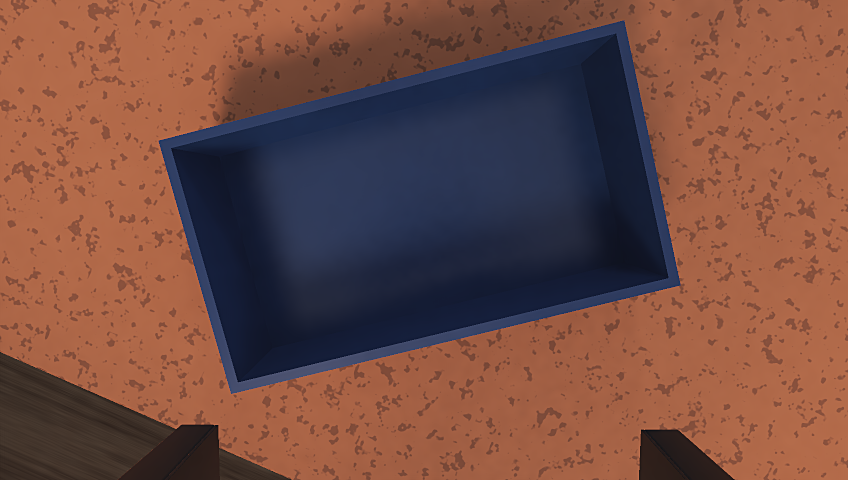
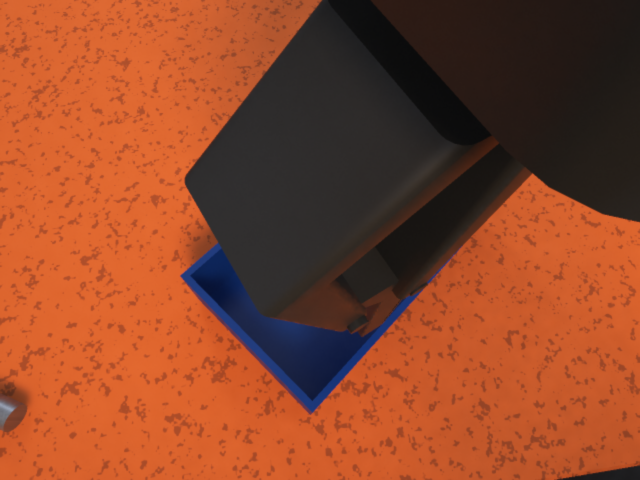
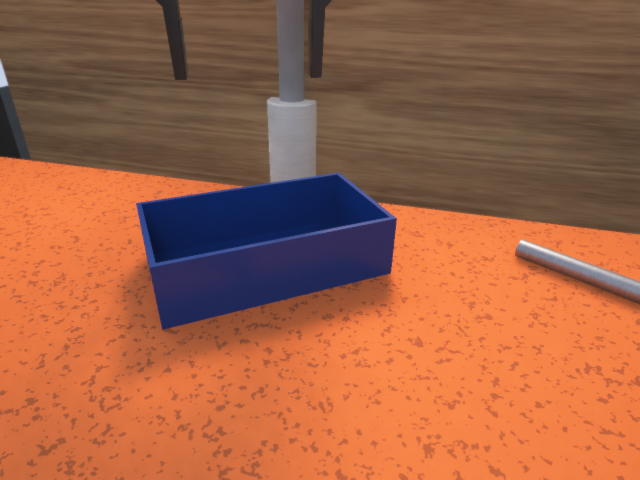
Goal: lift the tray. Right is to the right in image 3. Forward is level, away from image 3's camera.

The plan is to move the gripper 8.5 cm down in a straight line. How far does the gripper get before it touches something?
All the way
